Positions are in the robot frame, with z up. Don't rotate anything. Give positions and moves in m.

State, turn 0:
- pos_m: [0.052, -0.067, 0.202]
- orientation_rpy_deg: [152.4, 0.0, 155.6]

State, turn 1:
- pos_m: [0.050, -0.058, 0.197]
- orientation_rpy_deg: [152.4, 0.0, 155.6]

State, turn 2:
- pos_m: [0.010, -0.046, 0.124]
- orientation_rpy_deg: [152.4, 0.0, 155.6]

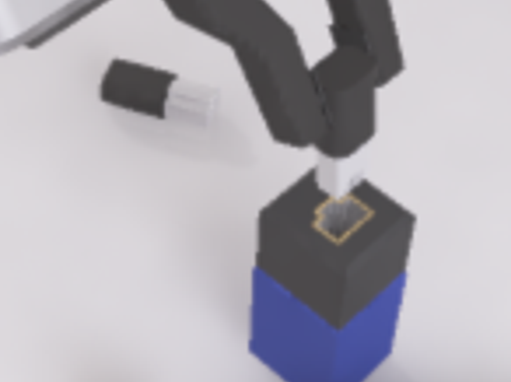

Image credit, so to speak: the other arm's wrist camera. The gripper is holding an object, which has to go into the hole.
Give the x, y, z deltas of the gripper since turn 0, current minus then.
[-0.042, 0.021, -0.078]
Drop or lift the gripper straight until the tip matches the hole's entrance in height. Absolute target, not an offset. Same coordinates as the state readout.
[0.010, -0.046, 0.110]
